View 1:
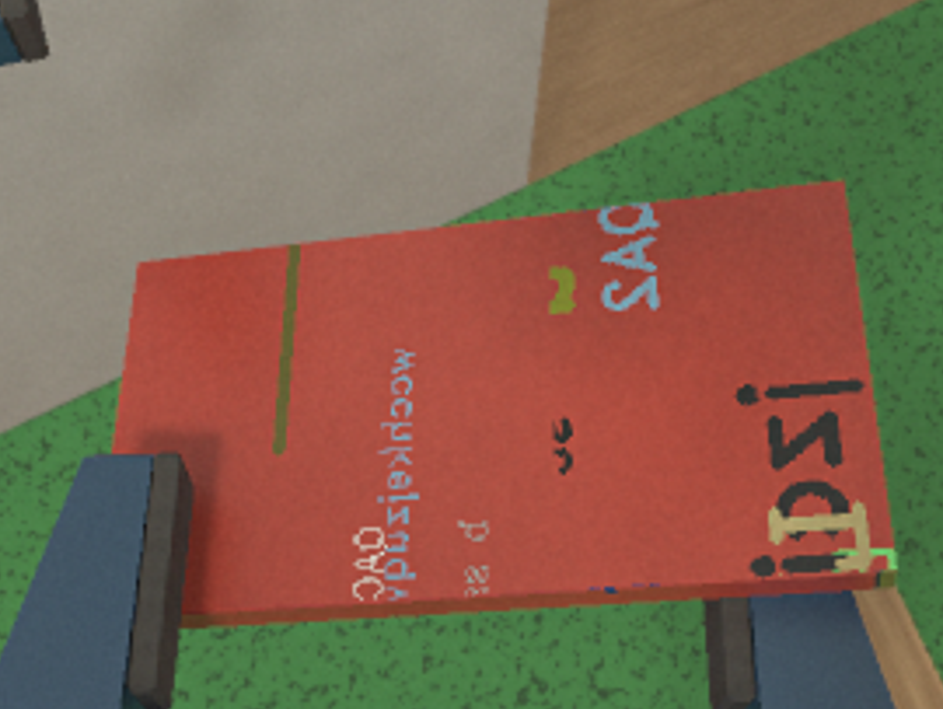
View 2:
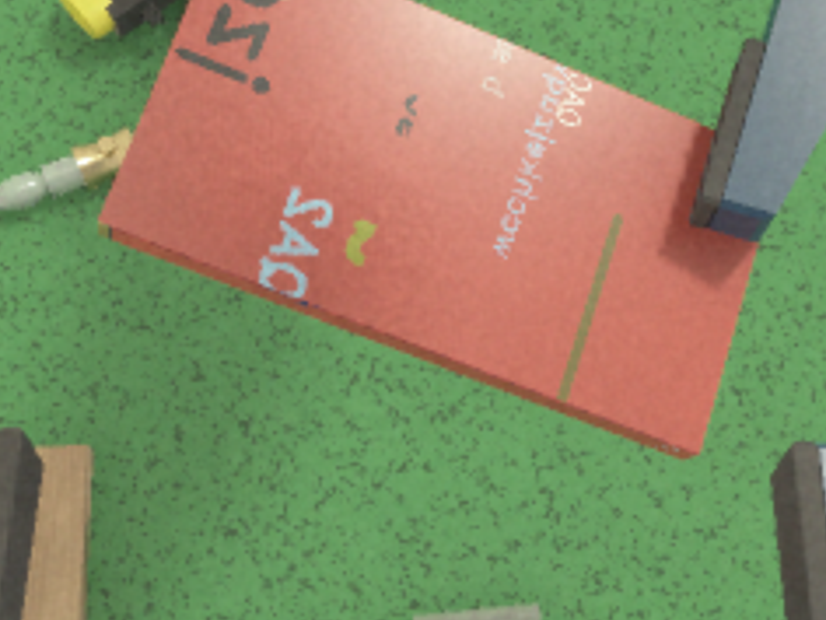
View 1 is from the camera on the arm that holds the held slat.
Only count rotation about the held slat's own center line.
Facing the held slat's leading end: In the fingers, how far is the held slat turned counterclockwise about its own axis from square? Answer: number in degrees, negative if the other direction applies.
-13.7
